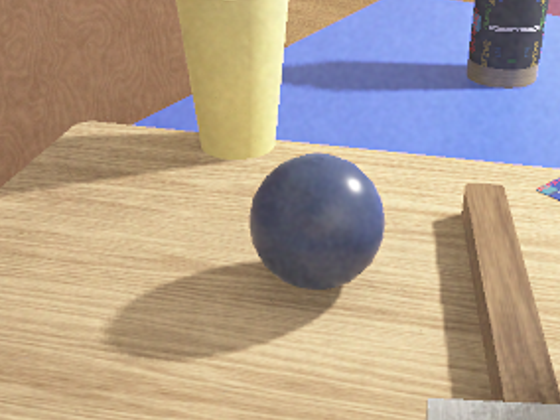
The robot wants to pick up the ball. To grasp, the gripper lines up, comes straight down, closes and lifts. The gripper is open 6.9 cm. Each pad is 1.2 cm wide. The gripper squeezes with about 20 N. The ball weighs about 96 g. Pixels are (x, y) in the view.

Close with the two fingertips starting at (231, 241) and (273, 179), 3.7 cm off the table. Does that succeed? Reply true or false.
false
